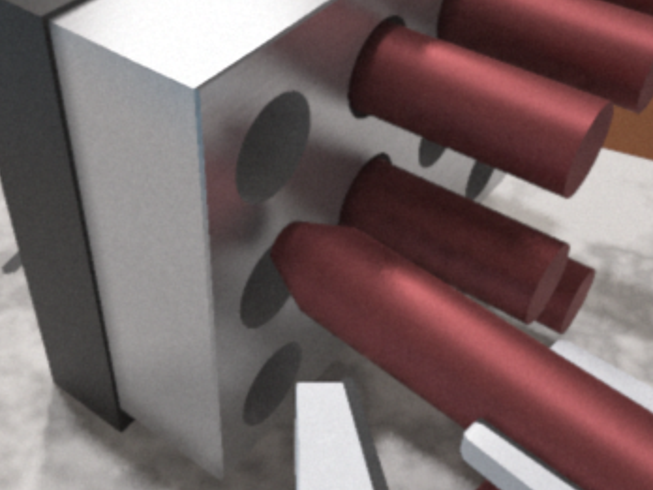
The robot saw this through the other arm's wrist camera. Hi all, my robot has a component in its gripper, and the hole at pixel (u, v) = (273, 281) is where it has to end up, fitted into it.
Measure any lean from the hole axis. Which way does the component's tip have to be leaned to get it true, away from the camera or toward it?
Toward

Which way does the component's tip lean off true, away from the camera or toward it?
Away

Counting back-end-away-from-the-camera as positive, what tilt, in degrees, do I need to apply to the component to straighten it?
5 degrees

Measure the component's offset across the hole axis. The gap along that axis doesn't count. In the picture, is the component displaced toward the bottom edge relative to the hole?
No

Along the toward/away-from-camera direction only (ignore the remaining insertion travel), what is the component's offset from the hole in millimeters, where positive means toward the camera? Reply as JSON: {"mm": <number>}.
{"mm": 11.1}

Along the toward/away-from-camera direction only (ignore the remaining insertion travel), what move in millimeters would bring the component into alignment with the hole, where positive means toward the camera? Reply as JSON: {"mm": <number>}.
{"mm": -11.1}

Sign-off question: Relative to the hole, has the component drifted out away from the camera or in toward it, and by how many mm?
In toward the camera, 11.1 mm

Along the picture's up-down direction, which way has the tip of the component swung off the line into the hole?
Upward
